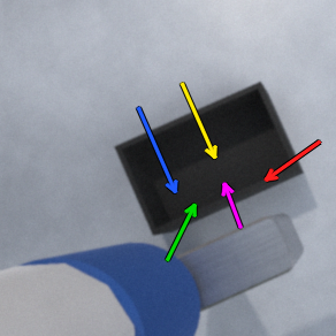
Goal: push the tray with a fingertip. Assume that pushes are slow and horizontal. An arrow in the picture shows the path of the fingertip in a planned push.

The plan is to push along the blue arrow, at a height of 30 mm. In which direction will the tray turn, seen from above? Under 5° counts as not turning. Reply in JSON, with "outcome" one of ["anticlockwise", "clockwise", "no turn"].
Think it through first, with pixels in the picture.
The push goes from [138, 108] to [175, 191].
In the picture, it goes mostly down.
The center of mass is at [215, 160]. Projected to the push's height, it's at [210, 159].
The push's line passes left of the center of mass.
Pushing down, left of the center of mass, turns it counterclockwise.
Answer: {"outcome": "anticlockwise"}
